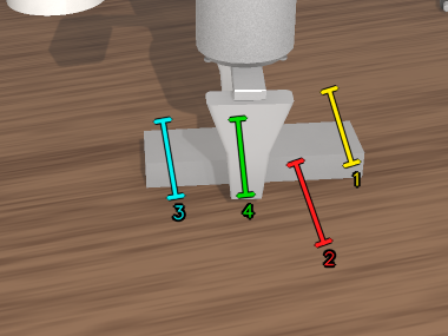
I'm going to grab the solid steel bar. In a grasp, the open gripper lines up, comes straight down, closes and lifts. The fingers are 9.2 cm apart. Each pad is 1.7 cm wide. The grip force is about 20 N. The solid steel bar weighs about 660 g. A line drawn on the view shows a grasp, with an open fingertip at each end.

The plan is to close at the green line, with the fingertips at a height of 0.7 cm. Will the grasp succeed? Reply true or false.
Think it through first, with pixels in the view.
Open fingertips: (245, 195) and (237, 118)
Way in: clear.
The fingers overlap it by 0.9 cm from their tips.
Width at the pads: 4.0 cm
Once gripped, the pads press on it head-on.
Weight: about 660 g
Center of mass: (250, 153), 0.5 cm horizontally from the middle of where it's gripped
The pads can hold that.
Answer: true
